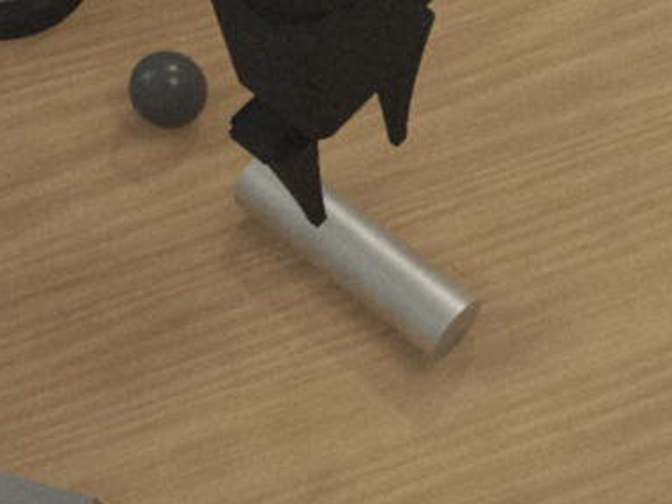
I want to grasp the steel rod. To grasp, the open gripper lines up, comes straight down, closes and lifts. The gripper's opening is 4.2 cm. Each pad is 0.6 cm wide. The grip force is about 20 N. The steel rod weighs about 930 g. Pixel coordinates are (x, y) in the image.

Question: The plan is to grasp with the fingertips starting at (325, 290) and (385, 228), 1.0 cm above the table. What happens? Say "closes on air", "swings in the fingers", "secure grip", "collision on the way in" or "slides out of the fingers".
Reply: secure grip
